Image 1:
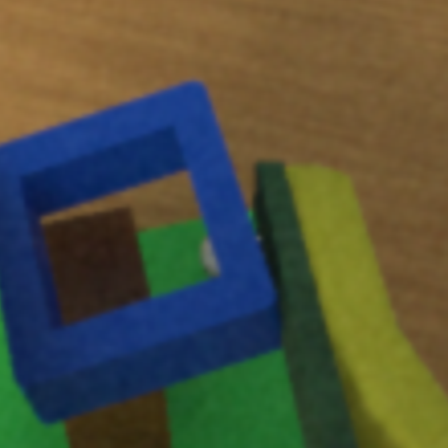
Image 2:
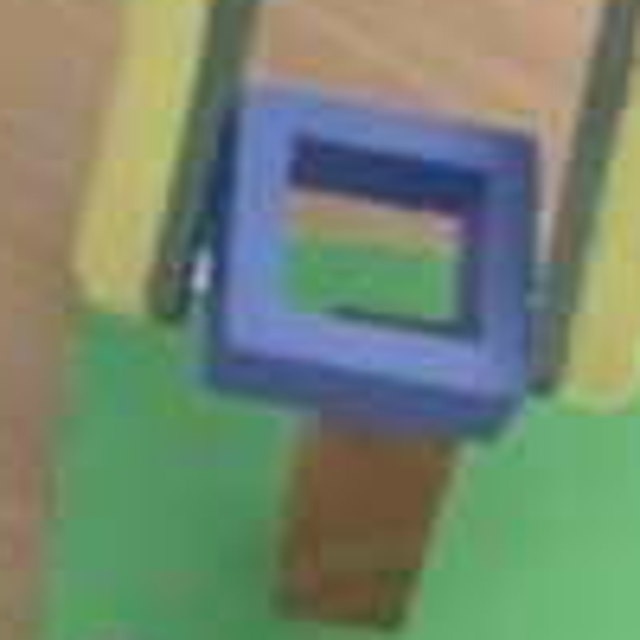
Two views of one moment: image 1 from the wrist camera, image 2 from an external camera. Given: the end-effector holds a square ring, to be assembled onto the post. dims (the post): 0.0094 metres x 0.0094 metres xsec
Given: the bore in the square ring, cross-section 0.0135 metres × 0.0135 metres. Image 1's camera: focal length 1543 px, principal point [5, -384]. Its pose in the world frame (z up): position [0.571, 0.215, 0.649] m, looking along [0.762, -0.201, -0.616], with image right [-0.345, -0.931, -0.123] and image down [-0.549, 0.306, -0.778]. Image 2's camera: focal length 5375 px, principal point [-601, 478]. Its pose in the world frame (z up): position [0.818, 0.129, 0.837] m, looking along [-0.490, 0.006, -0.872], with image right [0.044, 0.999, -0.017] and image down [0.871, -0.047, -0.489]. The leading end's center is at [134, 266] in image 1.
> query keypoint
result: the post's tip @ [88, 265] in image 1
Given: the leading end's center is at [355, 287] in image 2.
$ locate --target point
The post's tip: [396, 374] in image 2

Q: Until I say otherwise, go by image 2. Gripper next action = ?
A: Swing the square ring's upper end 9.0 deg to the left, pivoting on its leading end. Roll it 2.0 deg clockwise, as seen from its upper end. Move the square ring 4.1 mm to the right and 2.9 mm nearer to the camera. Then push it straight on.
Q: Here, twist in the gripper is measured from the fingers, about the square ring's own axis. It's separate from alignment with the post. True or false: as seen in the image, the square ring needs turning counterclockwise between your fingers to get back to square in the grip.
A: False
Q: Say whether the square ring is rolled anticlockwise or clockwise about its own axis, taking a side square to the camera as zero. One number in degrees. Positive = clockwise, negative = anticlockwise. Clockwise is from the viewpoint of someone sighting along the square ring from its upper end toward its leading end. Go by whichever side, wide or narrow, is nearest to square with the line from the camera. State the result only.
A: -23.6
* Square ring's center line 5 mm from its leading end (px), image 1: [120, 235]
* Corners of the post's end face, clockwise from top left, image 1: [25, 226], [130, 205], [154, 307], [43, 330]
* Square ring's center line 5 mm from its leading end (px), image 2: [377, 251]
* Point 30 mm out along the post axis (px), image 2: [465, 131]
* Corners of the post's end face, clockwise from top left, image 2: [332, 306], [471, 324], [461, 444], [320, 425]
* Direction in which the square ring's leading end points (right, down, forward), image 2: [-0.13, 0.45, 0.88]
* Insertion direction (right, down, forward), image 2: [0.02, 0.49, 0.87]
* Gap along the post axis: 4.7 mm
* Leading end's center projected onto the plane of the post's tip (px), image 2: [346, 324]
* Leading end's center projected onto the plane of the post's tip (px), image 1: [138, 295]
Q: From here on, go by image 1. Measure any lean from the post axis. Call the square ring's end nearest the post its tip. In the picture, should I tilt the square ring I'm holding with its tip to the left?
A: Yes
